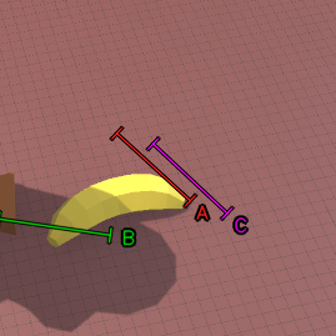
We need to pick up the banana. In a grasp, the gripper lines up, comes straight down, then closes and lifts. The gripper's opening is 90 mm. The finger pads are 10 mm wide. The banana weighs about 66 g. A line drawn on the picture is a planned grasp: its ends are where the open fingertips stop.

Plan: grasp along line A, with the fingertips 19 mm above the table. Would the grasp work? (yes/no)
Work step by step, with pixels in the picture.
Open fingertips: (116, 133) and (190, 200)
Way in: clear.
The fingers overlap it by 5 mm from their tips.
They meet a corner or a slope.
That's too steep for friction to hold.
Answer: no
